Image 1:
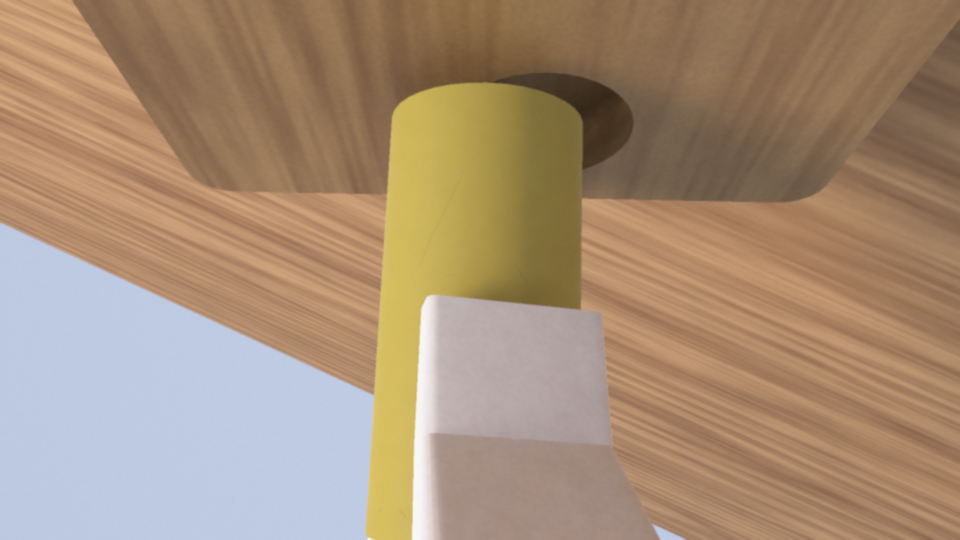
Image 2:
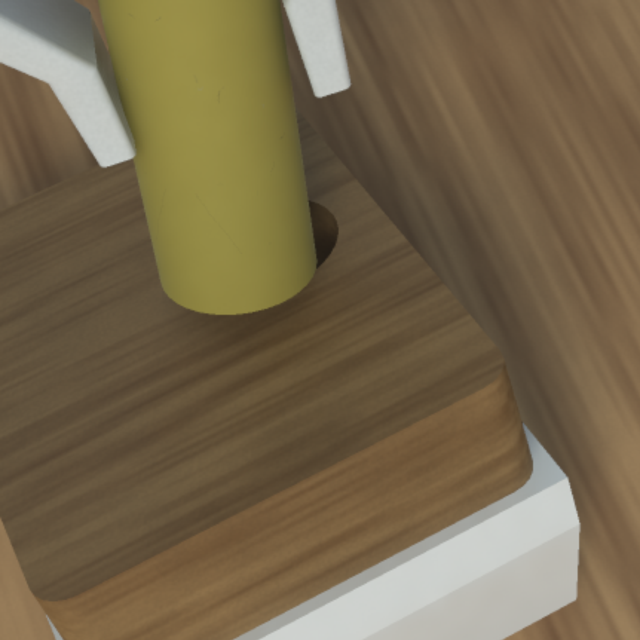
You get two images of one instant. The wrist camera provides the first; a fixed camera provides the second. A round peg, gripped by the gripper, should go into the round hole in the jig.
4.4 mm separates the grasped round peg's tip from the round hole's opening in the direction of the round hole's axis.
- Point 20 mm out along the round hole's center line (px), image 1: [542, 237]
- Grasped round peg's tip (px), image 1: [487, 125]

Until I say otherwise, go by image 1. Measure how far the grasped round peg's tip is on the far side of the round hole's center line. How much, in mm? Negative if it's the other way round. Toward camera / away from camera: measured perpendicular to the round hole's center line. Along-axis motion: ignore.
-7.5

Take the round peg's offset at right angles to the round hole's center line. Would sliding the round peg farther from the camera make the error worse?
No
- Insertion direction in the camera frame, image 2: [0.20, 0.65, 0.73]
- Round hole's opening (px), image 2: [264, 246]
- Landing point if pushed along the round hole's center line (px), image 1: [487, 102]
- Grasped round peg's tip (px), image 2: [238, 268]

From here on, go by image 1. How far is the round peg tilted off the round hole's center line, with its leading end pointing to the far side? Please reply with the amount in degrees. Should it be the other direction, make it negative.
-10.6

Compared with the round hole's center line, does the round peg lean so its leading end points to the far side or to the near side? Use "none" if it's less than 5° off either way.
Near side
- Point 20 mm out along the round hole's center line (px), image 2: [230, 163]
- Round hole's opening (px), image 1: [541, 129]
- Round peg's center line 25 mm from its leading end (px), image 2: [217, 152]
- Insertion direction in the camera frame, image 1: [0.03, -0.92, 0.40]
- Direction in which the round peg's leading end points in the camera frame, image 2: [0.03, 0.72, 0.69]
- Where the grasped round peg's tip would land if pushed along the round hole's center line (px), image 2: [246, 285]
